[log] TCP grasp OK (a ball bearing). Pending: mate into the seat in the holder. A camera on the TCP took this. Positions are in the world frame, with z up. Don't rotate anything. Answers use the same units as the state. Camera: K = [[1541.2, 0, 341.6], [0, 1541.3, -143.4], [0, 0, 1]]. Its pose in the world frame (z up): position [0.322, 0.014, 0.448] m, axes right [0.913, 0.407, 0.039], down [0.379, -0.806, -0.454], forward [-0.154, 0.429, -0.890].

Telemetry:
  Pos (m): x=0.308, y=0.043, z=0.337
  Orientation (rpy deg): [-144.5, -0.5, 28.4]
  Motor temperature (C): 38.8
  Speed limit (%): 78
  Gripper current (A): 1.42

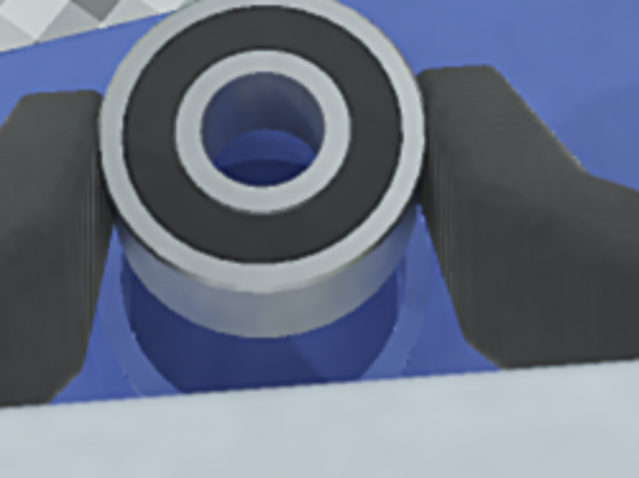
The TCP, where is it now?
x=0.308, y=0.043, z=0.337
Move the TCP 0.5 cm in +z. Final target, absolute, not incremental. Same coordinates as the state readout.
x=0.308, y=0.043, z=0.342
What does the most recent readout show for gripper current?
1.42 A
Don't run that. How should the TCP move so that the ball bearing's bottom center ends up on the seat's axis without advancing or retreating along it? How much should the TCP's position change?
x=0.001, y=-0.002, z=0.000
